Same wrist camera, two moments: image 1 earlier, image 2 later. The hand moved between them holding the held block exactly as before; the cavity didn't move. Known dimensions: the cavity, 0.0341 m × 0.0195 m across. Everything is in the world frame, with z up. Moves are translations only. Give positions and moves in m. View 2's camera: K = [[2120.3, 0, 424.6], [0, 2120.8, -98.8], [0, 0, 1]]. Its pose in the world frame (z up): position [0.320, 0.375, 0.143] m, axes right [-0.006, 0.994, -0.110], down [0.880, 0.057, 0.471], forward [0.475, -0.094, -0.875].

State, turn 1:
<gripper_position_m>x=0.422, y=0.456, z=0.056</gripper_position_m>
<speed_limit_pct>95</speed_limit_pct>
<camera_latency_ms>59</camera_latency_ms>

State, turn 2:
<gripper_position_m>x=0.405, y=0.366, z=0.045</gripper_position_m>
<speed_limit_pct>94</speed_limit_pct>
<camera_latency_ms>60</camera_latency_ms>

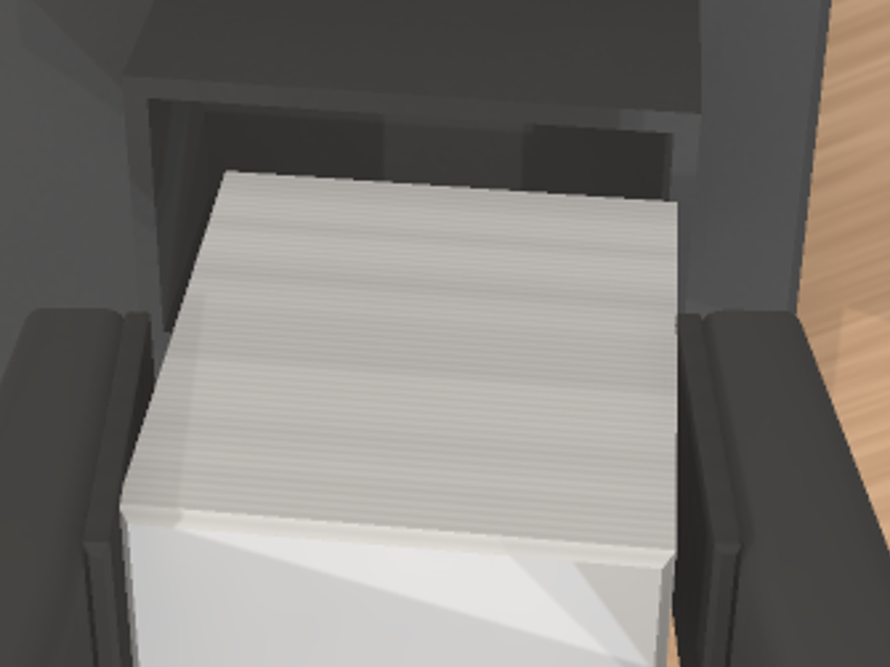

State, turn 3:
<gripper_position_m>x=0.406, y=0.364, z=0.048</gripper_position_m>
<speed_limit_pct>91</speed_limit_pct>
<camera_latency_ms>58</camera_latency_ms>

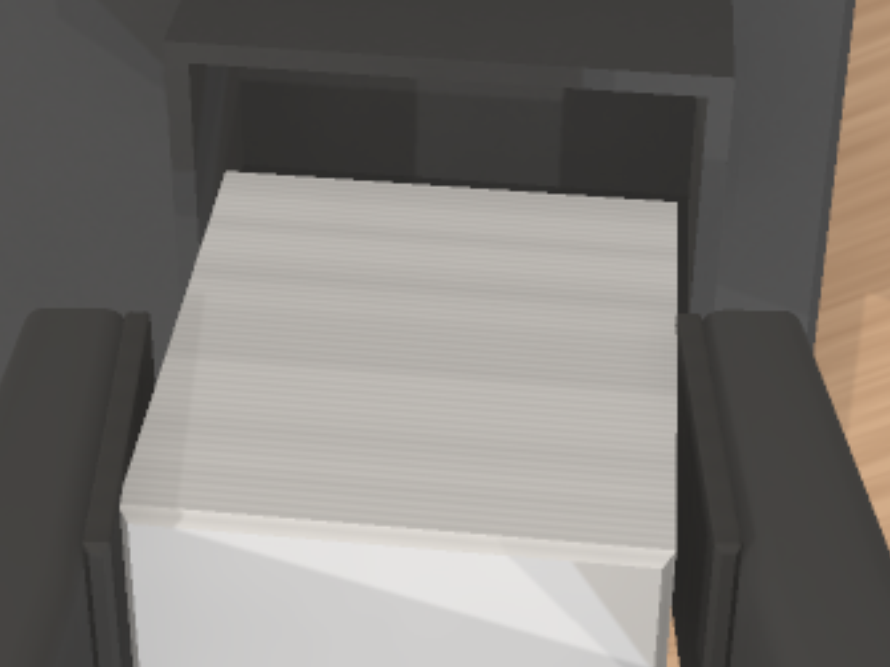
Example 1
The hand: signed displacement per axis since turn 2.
x=0.001, y=-0.002, z=0.003
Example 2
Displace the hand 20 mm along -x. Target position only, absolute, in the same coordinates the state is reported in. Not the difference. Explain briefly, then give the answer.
Now at x=0.406, y=0.364, z=0.048
Move by x=-0.020, y=0.000, z=0.000
x: 0.406 - 0.020 = 0.386
y: 0.364 + 0.000 = 0.364
z: 0.048 + 0.000 = 0.048
Answer: x=0.386, y=0.364, z=0.048
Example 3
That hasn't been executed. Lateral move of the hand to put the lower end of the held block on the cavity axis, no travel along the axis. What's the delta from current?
x=0.000, y=-0.001, z=0.000
